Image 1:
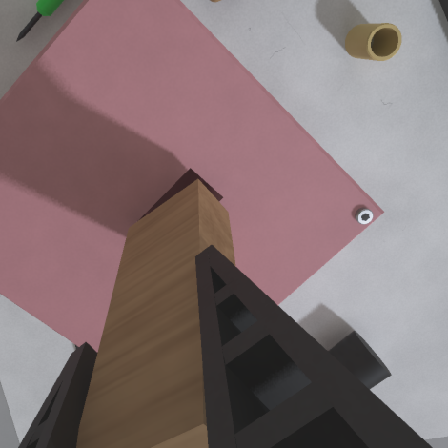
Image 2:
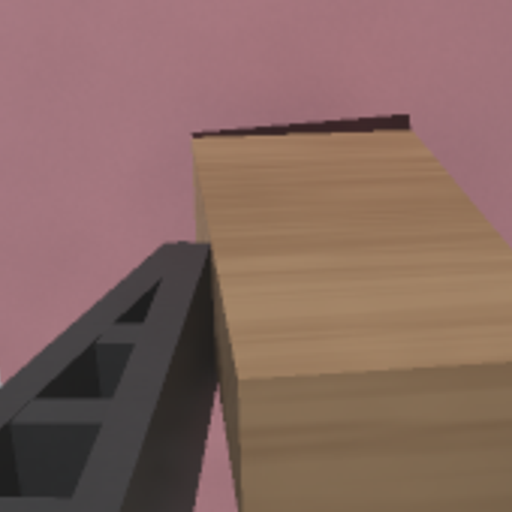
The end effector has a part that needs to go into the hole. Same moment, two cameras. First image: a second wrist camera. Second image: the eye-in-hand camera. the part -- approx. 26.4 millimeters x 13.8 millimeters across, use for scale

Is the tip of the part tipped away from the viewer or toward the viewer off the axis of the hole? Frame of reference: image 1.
Toward

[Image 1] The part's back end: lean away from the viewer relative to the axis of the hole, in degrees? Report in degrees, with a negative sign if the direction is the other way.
+6.0

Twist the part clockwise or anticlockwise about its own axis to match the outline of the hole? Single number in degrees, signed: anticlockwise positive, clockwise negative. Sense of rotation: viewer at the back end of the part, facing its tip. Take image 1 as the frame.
+5.9

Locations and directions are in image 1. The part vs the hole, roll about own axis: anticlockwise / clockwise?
Clockwise

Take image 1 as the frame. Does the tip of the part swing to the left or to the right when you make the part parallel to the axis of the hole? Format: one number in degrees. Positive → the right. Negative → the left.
-9.2

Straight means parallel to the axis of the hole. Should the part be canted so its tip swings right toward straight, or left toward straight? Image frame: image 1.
Left

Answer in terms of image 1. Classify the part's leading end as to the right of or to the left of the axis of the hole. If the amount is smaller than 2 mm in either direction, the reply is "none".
none
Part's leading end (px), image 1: (177, 220)
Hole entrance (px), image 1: (176, 213)
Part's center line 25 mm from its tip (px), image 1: (173, 278)
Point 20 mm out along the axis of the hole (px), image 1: (183, 246)
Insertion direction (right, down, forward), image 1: [-0.07, -0.30, 0.95]
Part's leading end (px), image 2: (304, 190)
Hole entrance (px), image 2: (306, 178)
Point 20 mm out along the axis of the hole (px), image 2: (295, 232)
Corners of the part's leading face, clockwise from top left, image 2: (191, 138), (412, 130), (410, 239), (196, 249)
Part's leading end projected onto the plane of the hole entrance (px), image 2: (306, 179)
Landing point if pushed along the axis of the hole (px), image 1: (176, 213)

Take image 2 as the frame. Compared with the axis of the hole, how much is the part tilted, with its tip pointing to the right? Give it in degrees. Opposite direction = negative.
-10.5

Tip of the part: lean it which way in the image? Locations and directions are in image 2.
Right
